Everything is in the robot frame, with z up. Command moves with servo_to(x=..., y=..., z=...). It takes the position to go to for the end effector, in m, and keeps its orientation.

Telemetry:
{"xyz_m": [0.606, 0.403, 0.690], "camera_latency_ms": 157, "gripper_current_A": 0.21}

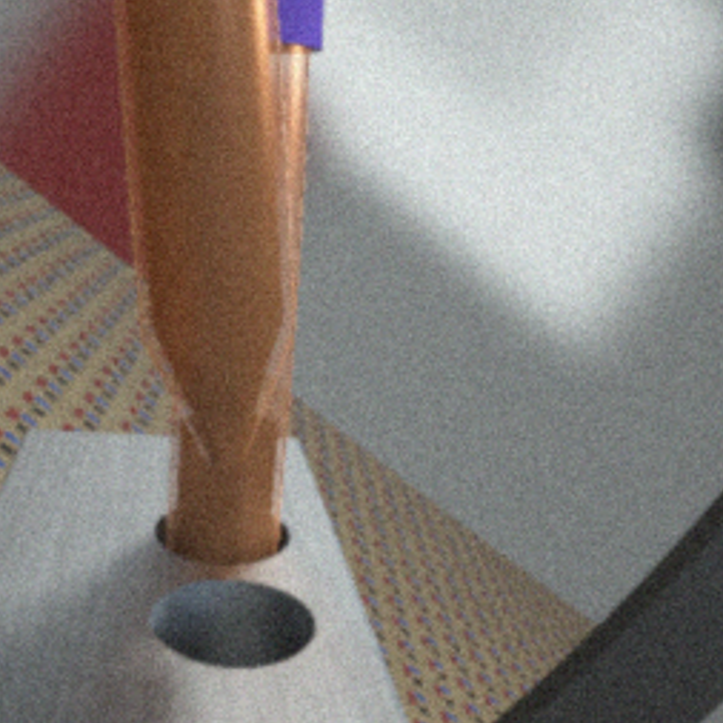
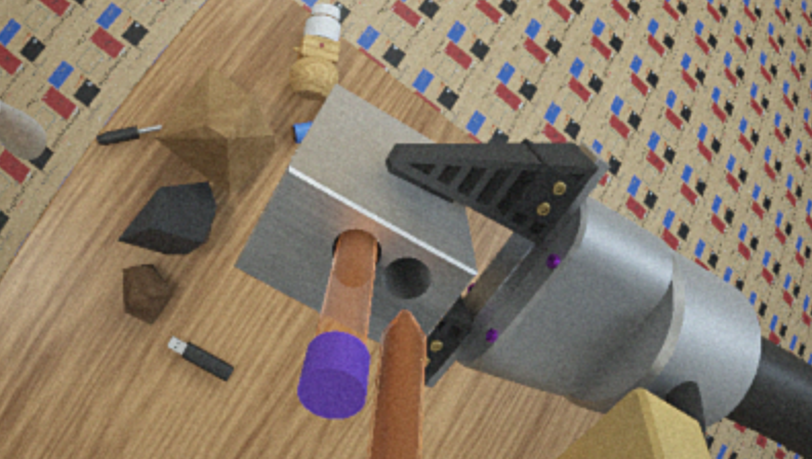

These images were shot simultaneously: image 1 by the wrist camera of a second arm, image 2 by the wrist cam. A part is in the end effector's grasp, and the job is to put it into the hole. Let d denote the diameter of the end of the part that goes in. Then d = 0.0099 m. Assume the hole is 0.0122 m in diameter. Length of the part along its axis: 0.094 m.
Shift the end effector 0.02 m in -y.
servo_to(x=0.606, y=0.383, z=0.690)
